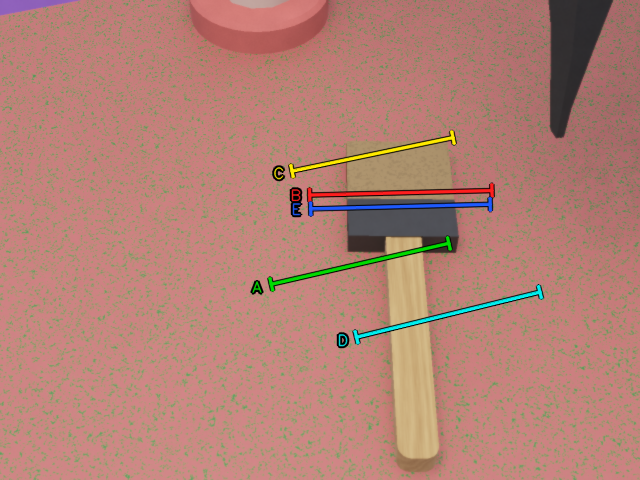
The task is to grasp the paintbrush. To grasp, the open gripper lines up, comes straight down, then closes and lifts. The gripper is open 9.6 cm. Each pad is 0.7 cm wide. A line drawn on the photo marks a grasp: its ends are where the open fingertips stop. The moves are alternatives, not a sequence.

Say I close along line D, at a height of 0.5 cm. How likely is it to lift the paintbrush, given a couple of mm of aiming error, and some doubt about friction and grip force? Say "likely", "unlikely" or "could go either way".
likely

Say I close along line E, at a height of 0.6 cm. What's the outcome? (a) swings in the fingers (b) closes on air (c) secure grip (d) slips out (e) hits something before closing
c

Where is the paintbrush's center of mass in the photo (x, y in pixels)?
(403, 248)
